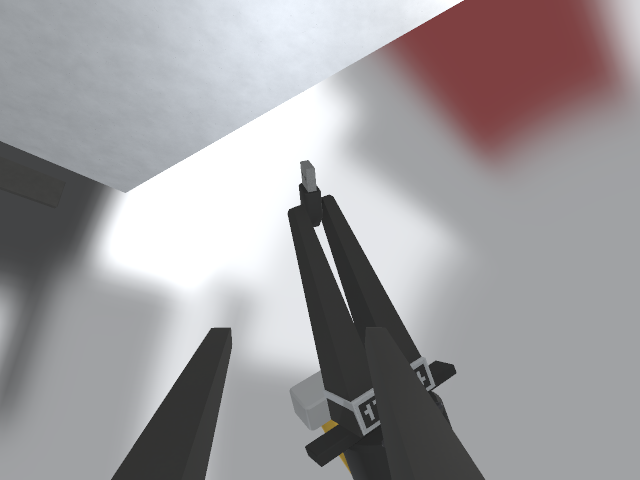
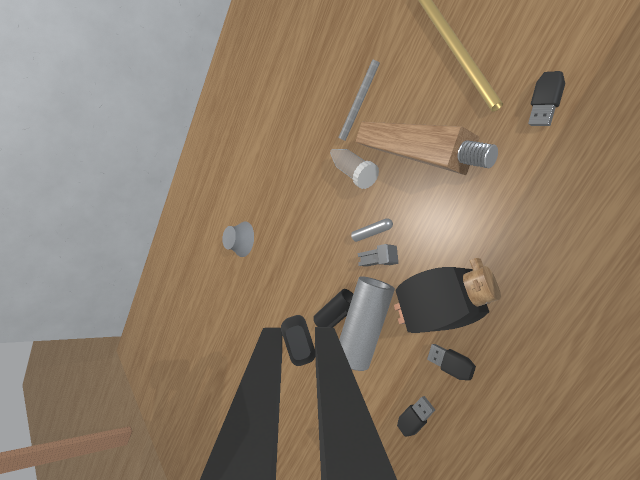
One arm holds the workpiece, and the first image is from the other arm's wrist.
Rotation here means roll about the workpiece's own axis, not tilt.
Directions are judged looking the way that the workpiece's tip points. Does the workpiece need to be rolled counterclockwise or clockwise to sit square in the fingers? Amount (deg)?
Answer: 18 deg clockwise
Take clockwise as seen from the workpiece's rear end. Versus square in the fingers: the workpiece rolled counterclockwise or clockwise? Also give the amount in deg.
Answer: 18 deg counterclockwise
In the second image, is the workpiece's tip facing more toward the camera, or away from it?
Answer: Away
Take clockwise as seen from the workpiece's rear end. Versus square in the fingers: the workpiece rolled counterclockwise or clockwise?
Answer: Counterclockwise
